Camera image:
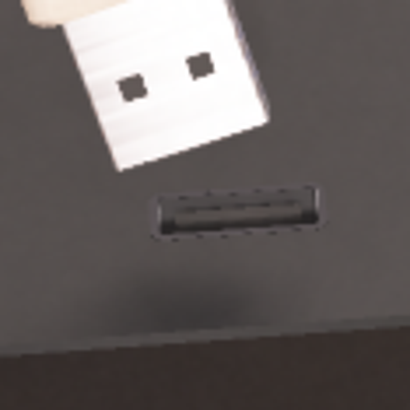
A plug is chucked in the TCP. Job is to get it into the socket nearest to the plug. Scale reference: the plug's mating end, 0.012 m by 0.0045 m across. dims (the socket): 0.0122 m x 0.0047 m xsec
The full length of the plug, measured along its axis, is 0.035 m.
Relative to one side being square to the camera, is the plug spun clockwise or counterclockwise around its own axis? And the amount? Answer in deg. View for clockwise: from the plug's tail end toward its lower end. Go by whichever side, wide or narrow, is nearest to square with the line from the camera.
Clockwise, 7 deg
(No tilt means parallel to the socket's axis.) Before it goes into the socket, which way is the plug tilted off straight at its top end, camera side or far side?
Far side
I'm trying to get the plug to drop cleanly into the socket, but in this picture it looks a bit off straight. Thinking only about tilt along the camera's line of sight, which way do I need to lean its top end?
Toward the camera
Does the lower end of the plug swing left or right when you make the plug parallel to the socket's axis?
Left
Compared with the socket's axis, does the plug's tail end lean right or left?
Left
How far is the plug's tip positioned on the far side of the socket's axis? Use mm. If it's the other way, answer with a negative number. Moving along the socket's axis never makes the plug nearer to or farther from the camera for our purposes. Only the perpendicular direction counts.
-2.0
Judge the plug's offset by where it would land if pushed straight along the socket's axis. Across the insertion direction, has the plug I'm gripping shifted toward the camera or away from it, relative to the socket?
It has shifted toward the camera.
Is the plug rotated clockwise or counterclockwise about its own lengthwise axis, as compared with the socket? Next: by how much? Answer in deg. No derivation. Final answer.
0 deg
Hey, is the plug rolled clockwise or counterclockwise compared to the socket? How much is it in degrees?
0 deg
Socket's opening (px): x=238, y=211
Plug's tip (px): x=194, y=142
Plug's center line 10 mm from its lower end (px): x=147, y=14
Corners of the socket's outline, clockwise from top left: x=157, y=199, x=315, y=188, x=319, y=224, x=159, y=235
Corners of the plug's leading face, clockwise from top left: x=120, y=159, x=271, y=110, x=270, y=124, x=117, y=174
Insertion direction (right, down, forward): [0.00, 0.71, 0.71]
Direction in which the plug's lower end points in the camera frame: [0.30, 0.86, 0.41]
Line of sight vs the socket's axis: 55 deg
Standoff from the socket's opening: 8.0 mm
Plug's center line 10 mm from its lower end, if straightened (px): x=183, y=27
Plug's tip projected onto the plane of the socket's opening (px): x=203, y=230
